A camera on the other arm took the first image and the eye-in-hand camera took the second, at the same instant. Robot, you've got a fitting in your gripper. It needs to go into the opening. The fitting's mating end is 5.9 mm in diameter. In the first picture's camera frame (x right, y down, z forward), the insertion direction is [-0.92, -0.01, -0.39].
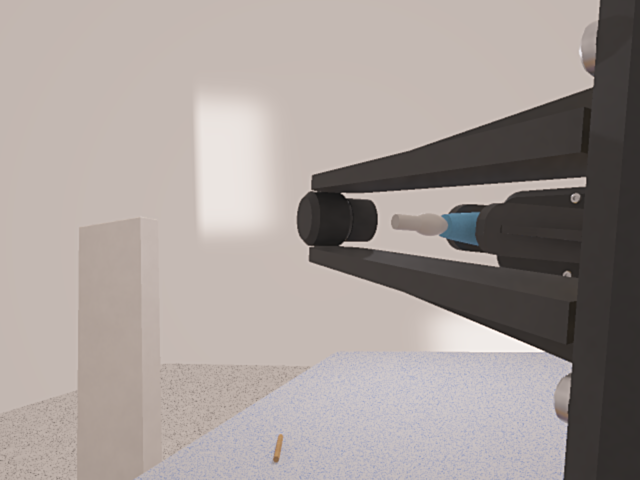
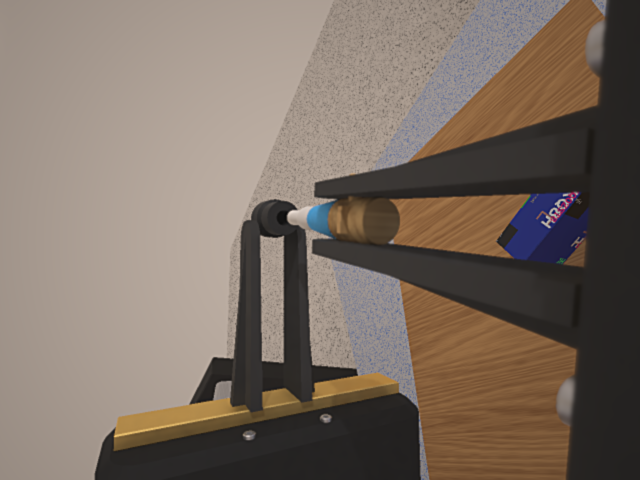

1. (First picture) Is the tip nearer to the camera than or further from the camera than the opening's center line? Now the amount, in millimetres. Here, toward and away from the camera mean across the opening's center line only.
0.2 mm nearer
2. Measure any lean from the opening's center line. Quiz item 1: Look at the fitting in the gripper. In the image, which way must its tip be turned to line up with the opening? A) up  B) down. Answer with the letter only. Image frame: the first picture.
B
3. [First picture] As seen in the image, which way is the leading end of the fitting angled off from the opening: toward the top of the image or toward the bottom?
top
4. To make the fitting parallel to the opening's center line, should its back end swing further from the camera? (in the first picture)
Yes
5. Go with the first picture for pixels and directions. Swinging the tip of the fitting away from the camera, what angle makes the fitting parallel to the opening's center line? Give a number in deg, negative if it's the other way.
-2
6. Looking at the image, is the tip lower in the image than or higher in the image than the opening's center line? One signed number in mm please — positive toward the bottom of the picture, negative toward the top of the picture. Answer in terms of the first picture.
0.0
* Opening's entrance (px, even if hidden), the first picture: (366, 220)
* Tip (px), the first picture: (395, 221)
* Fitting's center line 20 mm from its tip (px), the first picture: (439, 225)
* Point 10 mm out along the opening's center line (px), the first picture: (390, 221)
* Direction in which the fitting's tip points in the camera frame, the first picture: [-0.93, -0.06, -0.36]
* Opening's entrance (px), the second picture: (283, 217)
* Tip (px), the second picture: (293, 217)
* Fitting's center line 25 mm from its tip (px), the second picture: (321, 218)
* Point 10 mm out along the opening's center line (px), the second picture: (291, 217)
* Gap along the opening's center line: 12.0 mm
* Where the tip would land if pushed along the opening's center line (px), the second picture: (283, 218)
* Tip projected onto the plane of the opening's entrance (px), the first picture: (366, 220)
